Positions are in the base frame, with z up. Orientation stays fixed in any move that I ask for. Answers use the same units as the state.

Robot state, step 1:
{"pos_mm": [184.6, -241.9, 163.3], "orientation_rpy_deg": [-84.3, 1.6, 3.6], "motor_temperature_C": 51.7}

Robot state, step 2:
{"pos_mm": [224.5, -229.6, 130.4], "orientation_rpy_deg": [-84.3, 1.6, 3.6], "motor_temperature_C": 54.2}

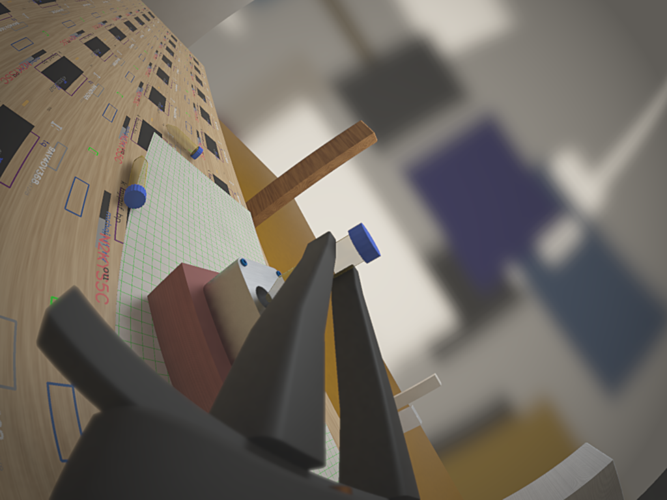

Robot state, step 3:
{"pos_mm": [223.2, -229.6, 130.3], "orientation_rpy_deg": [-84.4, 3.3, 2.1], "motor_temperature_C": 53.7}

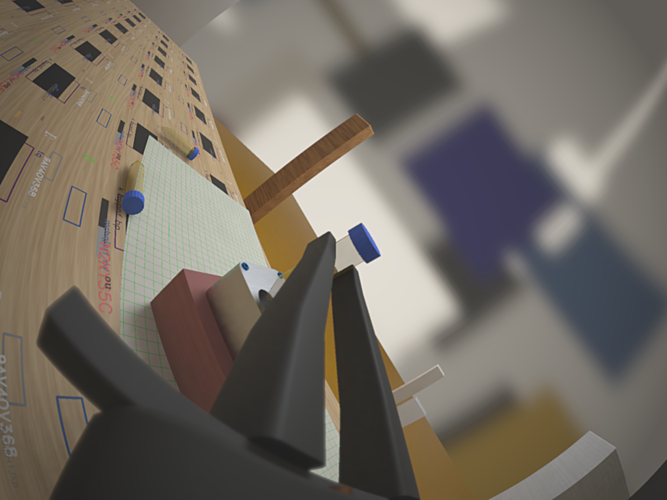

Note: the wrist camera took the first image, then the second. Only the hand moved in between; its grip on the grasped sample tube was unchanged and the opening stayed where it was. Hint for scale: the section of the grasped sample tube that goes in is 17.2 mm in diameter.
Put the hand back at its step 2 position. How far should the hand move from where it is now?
[1.3, 0.0, 0.1]

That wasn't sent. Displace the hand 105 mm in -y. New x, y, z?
[223.2, -334.6, 130.3]
